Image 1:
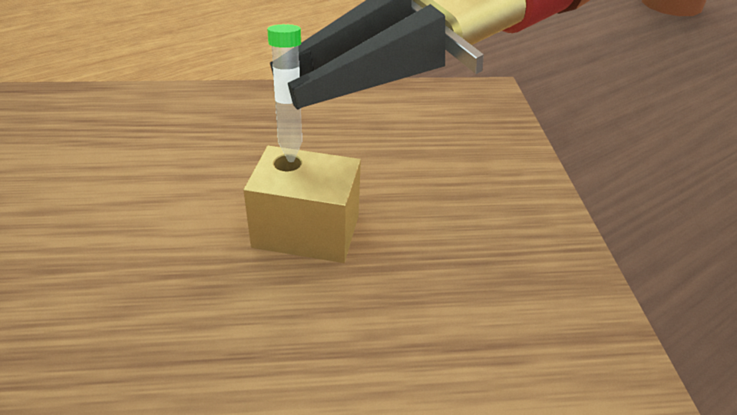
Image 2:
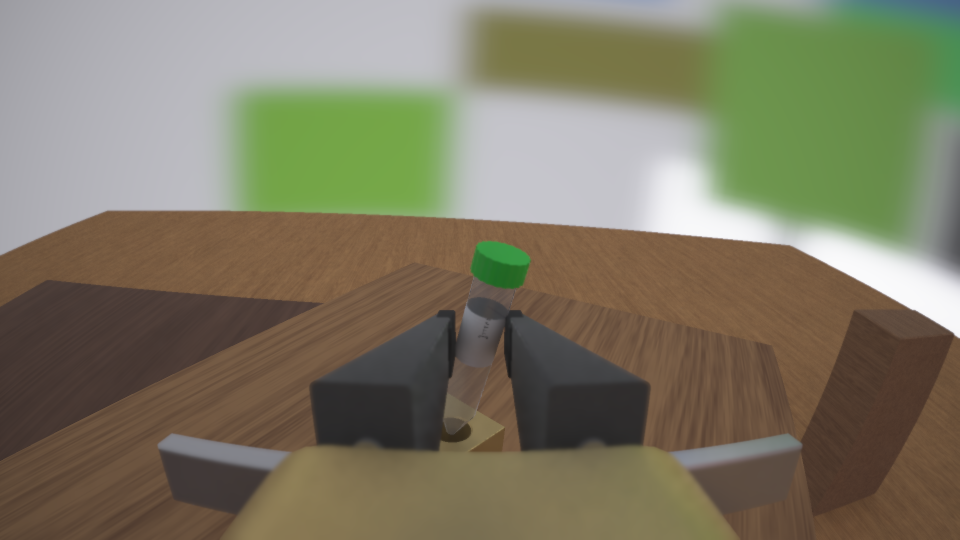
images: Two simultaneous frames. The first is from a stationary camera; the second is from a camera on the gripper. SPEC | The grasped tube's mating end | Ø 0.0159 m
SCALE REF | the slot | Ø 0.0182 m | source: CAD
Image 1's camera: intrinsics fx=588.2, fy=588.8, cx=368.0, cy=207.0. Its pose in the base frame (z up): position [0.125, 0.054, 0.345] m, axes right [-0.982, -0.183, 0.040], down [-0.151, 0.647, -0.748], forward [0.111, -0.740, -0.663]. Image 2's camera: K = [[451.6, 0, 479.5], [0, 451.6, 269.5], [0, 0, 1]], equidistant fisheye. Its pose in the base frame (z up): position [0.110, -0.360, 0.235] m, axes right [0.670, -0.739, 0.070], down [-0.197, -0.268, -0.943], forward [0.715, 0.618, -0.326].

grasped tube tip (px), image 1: (291, 160)
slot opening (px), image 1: (287, 162)
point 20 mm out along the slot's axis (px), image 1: (285, 138)
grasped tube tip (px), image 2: (450, 431)
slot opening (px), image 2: (451, 428)
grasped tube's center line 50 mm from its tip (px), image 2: (477, 341)
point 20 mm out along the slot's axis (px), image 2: (453, 392)
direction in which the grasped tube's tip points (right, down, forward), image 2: [-0.24, 0.89, 0.39]
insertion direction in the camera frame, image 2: [-0.07, 0.94, 0.33]
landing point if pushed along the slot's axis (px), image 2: (450, 432)
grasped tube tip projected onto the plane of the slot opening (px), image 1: (291, 161)
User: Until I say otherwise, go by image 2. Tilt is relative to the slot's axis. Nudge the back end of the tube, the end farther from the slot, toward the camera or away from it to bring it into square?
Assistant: Away from it
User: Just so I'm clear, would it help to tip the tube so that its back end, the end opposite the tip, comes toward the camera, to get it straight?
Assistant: No
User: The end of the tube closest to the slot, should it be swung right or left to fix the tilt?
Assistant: It should be swung right.
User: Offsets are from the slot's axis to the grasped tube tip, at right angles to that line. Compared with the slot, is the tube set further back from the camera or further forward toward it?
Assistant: Further forward
